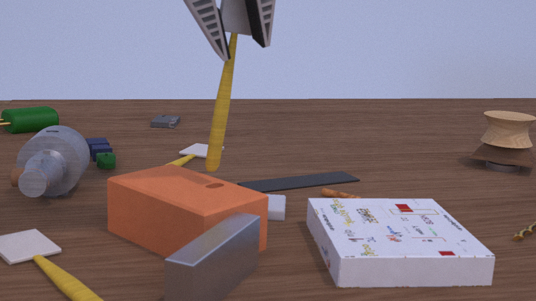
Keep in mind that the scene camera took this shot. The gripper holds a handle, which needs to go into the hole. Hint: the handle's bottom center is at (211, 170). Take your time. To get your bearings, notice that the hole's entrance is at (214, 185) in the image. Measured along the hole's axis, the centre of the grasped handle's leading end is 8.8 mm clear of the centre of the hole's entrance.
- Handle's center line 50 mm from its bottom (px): (224, 92)
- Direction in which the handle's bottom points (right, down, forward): [-0.18, 0.97, 0.18]
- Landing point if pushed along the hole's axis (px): (210, 184)
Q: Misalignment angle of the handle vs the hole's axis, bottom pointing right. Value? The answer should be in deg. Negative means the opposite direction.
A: -8
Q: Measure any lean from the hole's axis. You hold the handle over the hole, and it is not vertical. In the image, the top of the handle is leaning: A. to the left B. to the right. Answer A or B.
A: B
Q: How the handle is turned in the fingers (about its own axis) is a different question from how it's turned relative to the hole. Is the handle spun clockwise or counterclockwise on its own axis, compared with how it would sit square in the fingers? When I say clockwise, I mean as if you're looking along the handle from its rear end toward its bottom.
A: Counterclockwise
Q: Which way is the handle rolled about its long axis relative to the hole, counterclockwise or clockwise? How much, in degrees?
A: Unclear from this view: probably between 4° clockwise and 23° counterclockwise. A closer look or another angle would help.
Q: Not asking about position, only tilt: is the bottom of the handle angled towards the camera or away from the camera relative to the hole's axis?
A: Towards
